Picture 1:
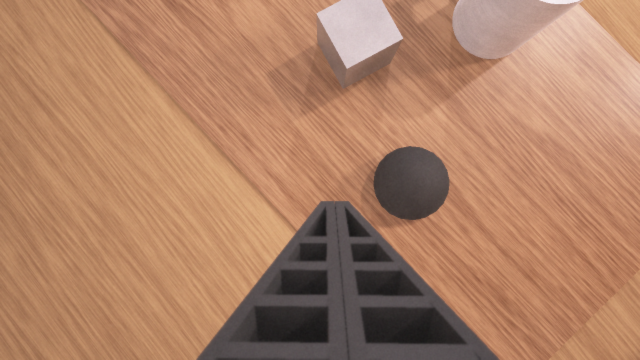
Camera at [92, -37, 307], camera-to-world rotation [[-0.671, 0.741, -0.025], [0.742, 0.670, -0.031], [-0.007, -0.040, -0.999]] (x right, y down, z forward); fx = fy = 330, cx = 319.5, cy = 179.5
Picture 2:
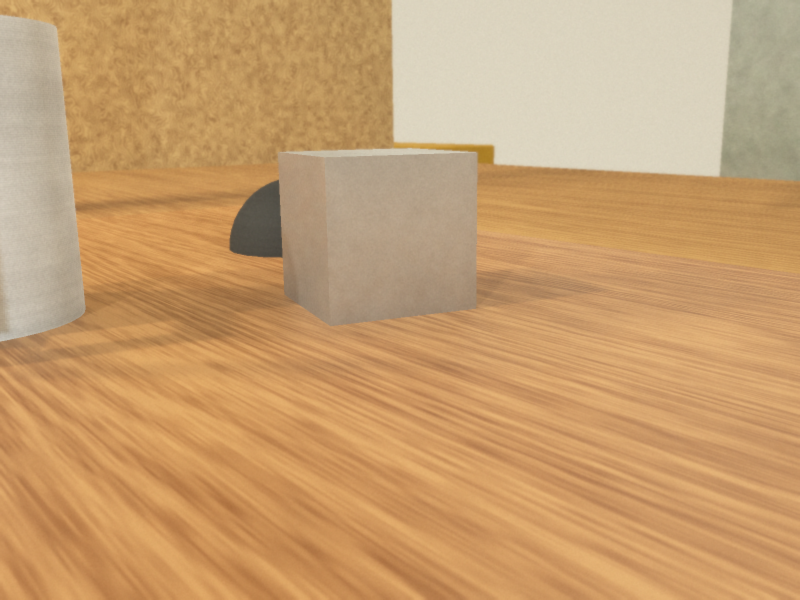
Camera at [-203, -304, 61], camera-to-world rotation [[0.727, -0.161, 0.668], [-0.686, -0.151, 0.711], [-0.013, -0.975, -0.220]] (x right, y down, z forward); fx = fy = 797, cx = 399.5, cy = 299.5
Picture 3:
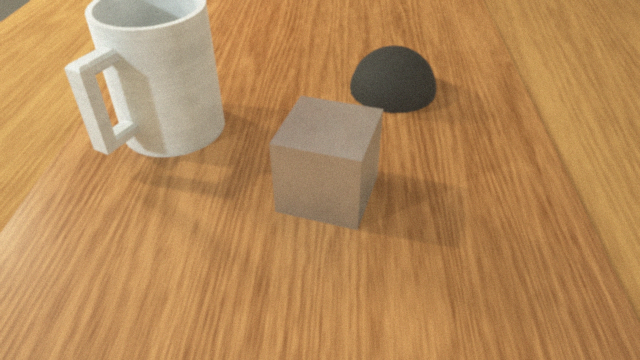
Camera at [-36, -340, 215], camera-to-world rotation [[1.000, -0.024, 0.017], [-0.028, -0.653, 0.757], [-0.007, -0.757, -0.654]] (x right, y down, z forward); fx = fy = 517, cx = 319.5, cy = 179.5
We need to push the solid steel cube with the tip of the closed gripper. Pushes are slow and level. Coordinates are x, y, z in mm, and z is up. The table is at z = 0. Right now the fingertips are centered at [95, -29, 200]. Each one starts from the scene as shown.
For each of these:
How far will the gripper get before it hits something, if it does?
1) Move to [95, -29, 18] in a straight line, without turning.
All the way
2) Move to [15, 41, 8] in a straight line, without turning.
About 192 mm
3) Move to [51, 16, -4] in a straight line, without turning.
About 185 mm
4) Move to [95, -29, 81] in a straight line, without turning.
All the way
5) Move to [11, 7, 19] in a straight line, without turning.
About 187 mm
